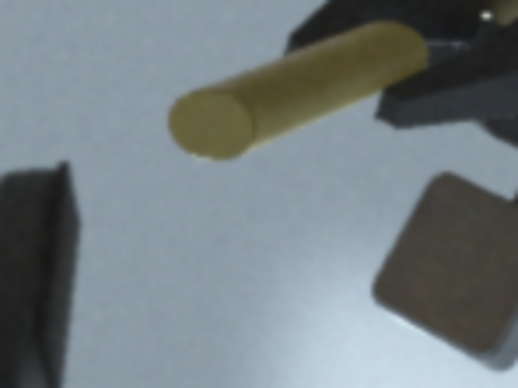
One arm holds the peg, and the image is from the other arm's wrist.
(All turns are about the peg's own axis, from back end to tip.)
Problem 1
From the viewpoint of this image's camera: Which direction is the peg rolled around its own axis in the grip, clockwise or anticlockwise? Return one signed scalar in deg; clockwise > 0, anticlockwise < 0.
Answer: -29.9

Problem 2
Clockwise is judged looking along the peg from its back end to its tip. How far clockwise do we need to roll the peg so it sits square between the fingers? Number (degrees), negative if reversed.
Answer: -29.9

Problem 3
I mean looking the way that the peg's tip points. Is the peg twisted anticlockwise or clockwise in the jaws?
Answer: clockwise
